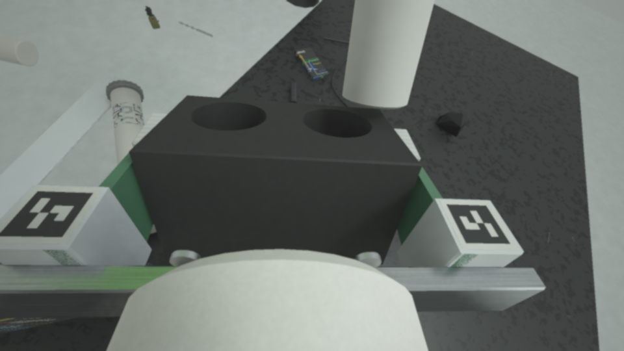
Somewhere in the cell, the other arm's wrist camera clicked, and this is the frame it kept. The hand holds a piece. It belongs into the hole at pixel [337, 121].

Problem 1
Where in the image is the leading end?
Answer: (373, 100)
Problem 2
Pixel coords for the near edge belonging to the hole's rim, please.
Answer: (332, 136)
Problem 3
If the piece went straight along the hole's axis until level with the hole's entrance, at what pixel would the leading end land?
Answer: (370, 115)
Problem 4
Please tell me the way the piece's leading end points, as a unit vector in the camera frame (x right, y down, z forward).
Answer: [-0.08, 0.86, 0.50]
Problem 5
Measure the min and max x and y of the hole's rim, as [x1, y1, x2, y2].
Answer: [302, 109, 371, 137]
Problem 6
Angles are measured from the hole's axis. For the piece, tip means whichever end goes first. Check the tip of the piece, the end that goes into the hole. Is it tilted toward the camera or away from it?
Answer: Toward the camera
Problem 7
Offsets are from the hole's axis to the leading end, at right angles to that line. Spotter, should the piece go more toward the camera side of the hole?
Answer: Yes
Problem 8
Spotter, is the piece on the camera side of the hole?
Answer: No
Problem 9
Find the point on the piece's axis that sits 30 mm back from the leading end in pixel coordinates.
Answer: (390, 15)
